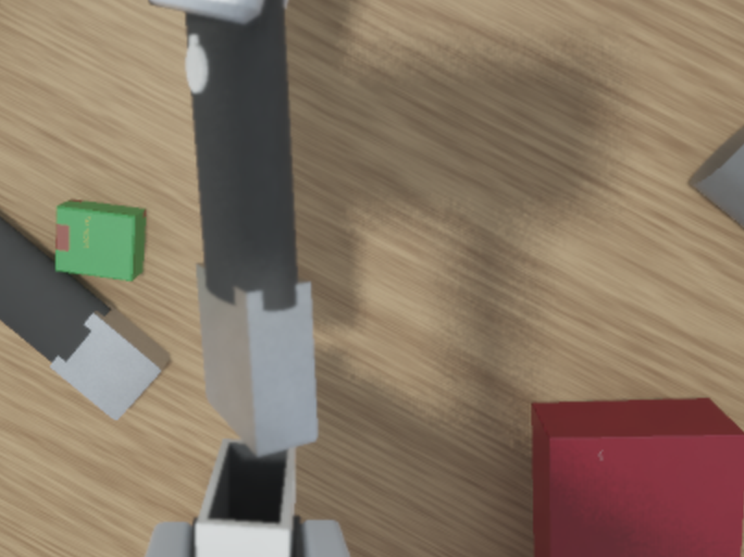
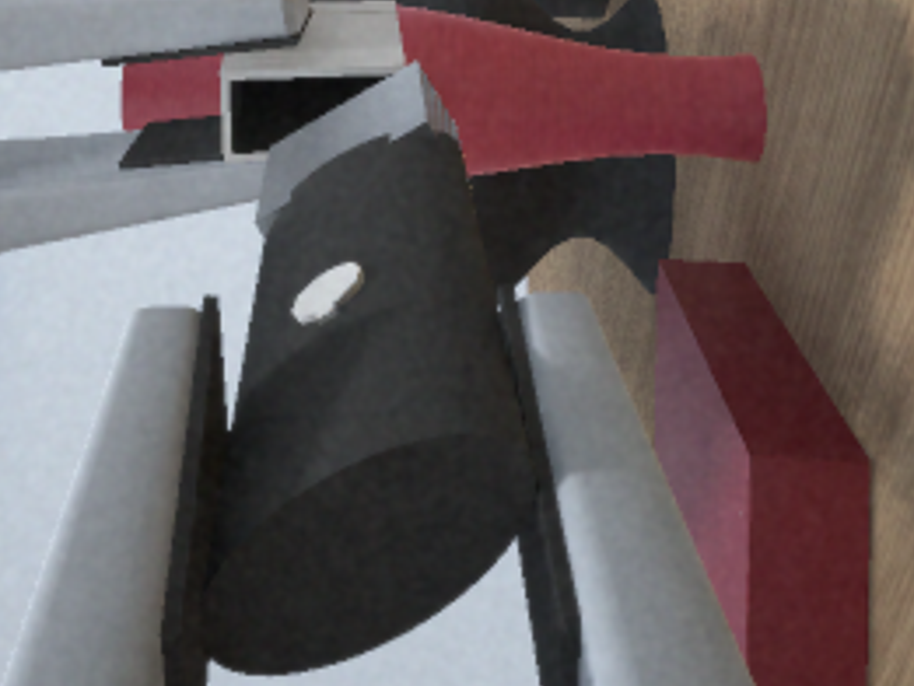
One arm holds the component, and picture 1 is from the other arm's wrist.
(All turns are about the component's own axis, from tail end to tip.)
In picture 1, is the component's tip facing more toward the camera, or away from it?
away
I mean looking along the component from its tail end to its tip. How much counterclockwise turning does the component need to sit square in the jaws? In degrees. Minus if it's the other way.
-29
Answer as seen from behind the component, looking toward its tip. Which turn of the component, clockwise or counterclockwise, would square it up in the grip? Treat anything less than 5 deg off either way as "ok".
clockwise
